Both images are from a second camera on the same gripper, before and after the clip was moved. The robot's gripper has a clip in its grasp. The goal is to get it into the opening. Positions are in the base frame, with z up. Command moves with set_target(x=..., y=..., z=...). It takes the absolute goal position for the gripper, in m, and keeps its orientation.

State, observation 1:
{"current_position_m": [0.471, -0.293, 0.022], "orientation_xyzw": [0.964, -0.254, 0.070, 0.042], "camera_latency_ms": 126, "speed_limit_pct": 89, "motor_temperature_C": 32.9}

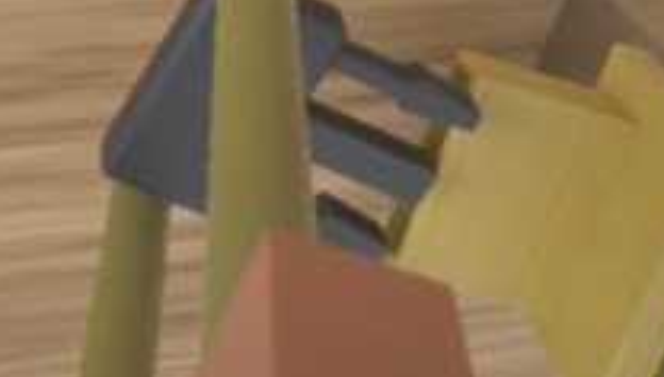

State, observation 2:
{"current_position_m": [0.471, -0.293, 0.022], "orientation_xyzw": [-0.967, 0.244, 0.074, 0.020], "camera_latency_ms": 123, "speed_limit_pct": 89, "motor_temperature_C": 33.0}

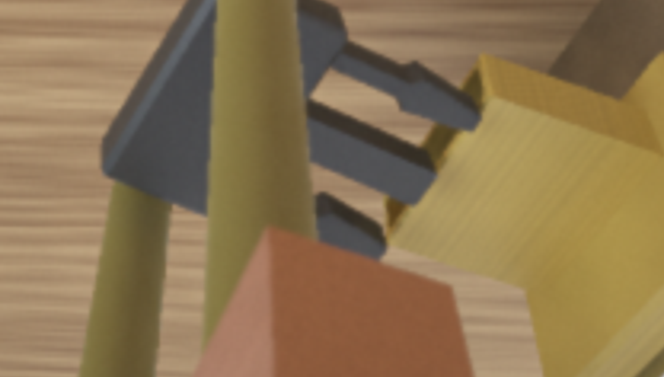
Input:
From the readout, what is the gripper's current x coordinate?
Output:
0.471
